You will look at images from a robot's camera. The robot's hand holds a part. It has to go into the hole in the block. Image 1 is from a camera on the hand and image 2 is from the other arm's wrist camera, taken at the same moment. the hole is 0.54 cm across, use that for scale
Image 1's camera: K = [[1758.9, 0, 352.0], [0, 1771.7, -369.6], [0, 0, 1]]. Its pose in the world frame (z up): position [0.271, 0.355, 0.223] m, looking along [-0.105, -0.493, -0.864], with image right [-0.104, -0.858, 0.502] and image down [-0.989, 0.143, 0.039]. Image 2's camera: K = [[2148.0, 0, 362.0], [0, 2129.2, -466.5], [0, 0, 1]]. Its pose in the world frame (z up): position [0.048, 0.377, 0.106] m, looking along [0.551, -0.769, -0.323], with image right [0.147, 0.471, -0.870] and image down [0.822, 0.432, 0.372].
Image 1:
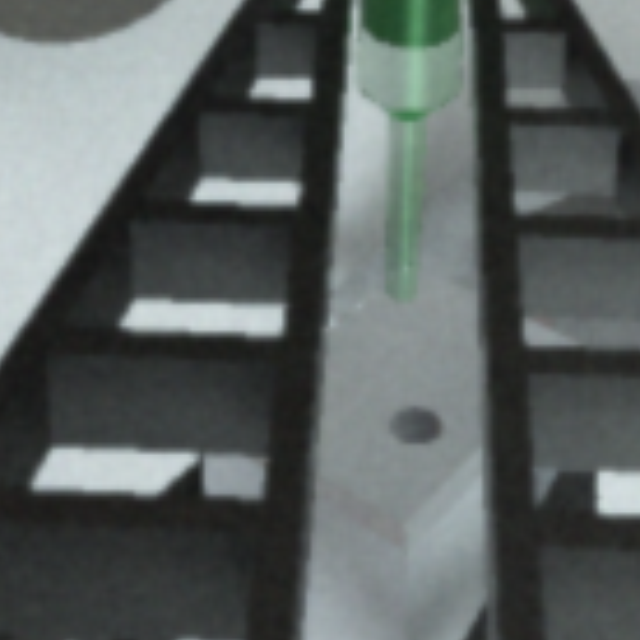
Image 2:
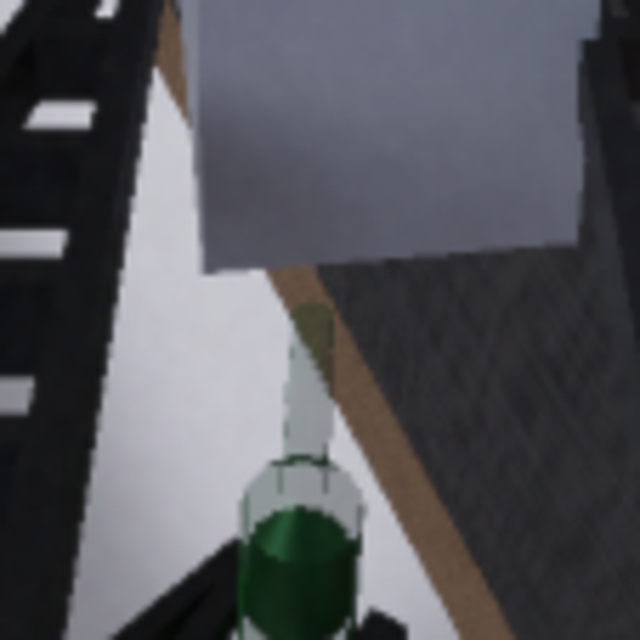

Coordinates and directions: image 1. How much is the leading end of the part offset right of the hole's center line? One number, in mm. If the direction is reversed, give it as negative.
-1.5

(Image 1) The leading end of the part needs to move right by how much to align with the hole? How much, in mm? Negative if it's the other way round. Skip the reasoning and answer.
1.5

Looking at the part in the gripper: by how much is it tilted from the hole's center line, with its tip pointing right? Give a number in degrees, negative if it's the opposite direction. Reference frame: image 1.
-2

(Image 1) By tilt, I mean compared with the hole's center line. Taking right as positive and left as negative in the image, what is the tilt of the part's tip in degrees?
-2°

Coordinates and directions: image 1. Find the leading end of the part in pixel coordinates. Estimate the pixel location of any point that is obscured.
(401, 291)

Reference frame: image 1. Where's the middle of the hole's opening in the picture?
(416, 425)

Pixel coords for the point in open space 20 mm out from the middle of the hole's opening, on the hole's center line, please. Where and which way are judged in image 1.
(416, 252)

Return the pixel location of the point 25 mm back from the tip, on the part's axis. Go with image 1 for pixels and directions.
(408, 61)

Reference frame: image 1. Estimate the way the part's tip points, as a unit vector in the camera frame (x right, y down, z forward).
[-0.02, 0.96, 0.27]

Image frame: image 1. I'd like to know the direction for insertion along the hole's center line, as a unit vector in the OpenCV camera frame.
[0.01, 0.96, 0.27]

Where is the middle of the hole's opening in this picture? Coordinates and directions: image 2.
(303, 147)

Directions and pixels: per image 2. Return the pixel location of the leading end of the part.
(313, 316)

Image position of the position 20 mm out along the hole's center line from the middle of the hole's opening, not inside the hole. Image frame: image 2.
(301, 334)

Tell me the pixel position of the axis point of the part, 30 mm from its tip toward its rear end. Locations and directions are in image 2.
(299, 562)

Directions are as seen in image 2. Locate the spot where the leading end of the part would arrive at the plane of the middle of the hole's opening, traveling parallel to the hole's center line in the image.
(315, 162)

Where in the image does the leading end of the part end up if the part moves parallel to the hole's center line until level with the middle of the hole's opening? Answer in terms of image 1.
(401, 431)

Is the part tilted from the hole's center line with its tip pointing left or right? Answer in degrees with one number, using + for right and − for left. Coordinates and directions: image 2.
1
